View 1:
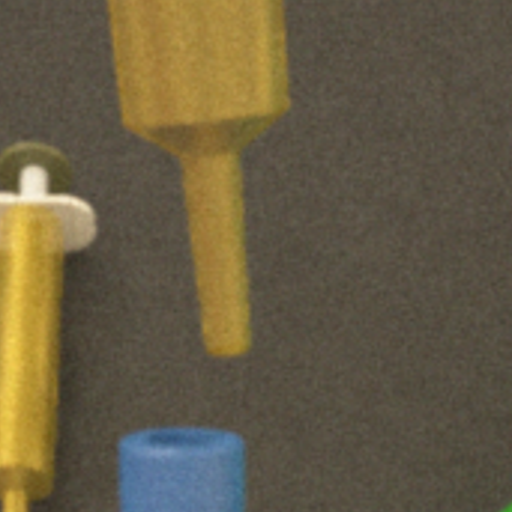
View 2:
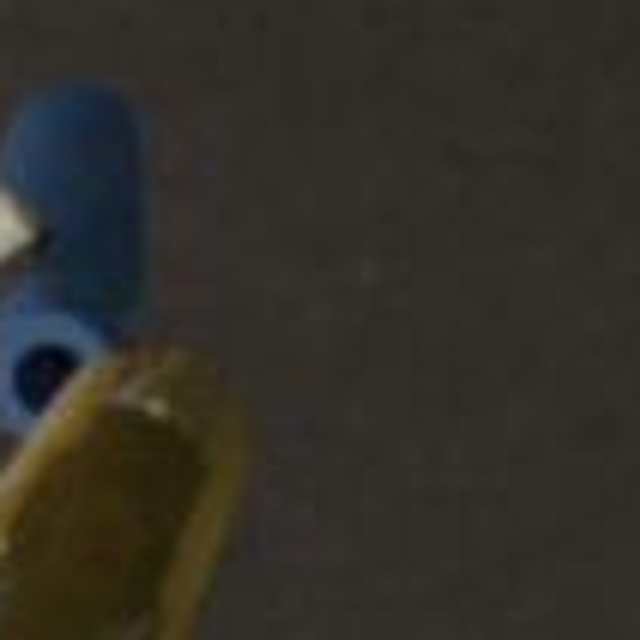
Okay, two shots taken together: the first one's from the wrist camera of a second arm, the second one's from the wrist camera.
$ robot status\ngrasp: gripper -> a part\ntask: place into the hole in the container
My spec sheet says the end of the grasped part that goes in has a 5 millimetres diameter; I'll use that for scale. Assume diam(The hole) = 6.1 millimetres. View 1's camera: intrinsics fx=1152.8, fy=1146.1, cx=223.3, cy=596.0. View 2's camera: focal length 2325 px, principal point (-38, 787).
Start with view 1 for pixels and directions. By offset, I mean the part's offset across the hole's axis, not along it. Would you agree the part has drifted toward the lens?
No

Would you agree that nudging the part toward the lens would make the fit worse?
No

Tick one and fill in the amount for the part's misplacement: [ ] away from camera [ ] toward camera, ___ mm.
Away from camera, 9.6 mm

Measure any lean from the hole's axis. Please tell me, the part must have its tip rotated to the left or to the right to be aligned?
To the left.

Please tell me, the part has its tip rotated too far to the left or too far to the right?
Too far to the right.

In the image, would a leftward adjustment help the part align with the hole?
Yes

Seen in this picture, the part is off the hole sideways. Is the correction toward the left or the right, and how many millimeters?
Toward the left, 4.2 mm

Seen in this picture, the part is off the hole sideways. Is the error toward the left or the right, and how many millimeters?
Toward the right, 4.2 mm

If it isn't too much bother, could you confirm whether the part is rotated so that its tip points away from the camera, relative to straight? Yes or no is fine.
Yes
